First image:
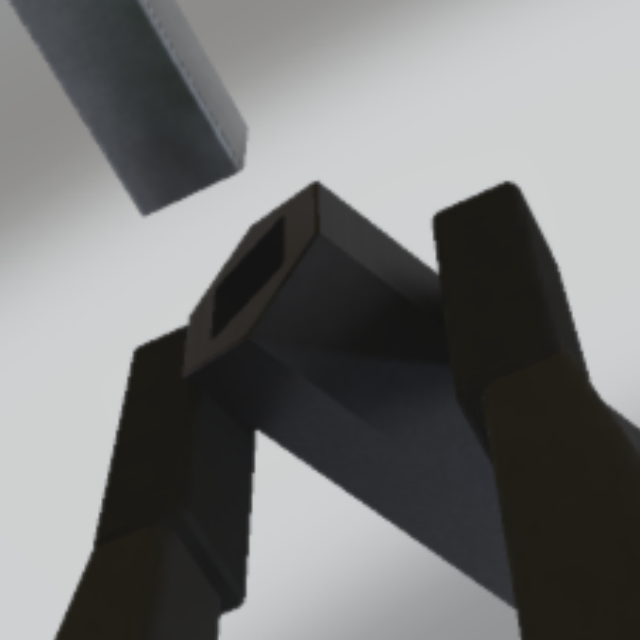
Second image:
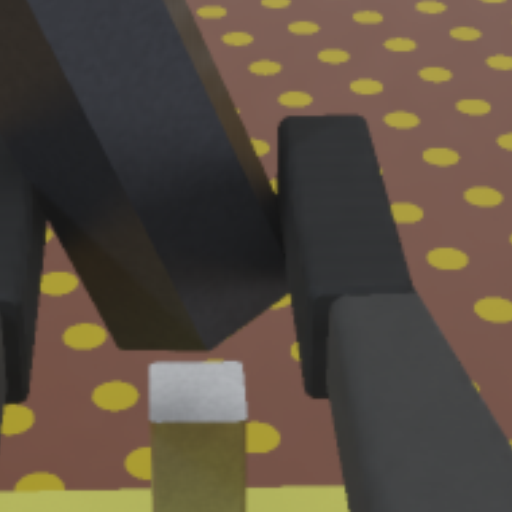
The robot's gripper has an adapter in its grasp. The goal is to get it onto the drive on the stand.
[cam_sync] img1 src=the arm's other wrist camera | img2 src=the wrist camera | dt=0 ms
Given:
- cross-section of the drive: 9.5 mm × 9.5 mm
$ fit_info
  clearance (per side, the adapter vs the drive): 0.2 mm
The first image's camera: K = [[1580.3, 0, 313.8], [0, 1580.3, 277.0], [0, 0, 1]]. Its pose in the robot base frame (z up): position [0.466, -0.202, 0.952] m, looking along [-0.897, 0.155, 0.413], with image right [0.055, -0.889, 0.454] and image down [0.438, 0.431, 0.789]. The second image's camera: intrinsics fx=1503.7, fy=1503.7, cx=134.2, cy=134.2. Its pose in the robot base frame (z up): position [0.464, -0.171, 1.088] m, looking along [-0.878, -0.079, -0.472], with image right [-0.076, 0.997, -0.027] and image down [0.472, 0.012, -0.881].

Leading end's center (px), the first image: (248,276)
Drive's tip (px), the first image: (196,171)
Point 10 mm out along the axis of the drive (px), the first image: (252,266)
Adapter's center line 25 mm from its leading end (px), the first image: (459,430)
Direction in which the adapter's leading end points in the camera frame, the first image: [-0.76, -0.57, -0.31]
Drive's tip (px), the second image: (197,391)
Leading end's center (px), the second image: (207,289)
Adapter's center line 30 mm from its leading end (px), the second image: (75,28)
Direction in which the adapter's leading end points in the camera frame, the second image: [0.41, 0.81, 0.41]
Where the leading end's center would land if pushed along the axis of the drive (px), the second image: (208,383)
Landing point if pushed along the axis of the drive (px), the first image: (185,170)
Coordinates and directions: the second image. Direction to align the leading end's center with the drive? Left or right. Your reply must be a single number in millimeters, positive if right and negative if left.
-1.1
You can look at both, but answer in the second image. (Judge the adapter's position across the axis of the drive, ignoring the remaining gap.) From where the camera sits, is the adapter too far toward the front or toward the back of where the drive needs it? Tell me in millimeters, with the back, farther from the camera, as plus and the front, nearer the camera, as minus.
+1.3 mm
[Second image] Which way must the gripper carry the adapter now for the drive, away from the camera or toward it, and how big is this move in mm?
Toward the camera, 1.3 mm.
